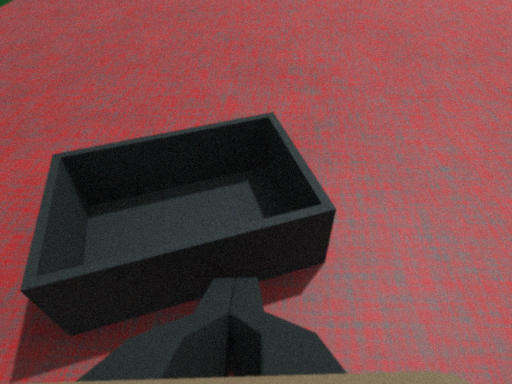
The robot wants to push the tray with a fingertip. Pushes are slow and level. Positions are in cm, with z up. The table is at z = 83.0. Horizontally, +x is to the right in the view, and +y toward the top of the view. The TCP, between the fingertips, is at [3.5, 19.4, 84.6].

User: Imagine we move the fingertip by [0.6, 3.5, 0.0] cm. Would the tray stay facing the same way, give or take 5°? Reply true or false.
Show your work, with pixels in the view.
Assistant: The push goes from [236, 301] to [254, 227].
In the view, it goes mostly up.
The center of mass is at [188, 214]. Projected to the push's height, it's at [187, 210].
The push's line passes right of the center of mass.
Pushing up, right of the center of mass, turns it counterclockwise.
Answer: false

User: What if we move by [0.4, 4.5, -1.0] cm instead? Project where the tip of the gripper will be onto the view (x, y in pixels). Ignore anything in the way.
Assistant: [249, 224]

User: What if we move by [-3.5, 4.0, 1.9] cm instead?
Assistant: [153, 190]
